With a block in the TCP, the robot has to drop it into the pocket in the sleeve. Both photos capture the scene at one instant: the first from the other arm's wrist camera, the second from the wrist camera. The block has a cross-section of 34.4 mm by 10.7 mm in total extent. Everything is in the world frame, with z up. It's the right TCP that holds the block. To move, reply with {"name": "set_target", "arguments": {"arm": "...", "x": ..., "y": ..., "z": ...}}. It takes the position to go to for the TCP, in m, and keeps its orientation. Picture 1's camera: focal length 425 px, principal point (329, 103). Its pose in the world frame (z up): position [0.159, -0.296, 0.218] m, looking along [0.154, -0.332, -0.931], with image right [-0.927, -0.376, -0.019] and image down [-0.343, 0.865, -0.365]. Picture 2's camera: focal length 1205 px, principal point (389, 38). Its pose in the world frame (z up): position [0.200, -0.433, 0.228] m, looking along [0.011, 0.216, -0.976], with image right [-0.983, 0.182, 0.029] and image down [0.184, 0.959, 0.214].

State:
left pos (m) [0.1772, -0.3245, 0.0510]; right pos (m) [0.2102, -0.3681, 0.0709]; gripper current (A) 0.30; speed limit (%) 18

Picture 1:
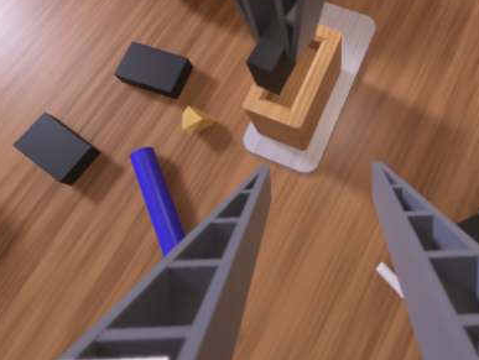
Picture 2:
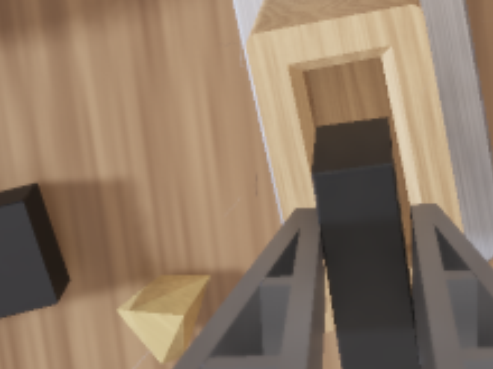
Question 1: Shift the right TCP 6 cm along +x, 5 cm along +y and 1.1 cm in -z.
{"name": "set_target", "arguments": {"arm": "right", "x": 0.2702, "y": -0.3181, "z": 0.0599}}

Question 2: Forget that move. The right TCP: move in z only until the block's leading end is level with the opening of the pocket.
{"name": "set_target", "arguments": {"arm": "right", "x": 0.2102, "y": -0.3681, "z": 0.0539}}
